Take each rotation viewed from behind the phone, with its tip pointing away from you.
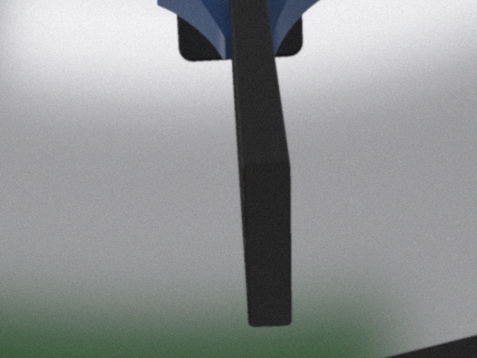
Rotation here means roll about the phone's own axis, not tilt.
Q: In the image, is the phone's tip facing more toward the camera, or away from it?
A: toward
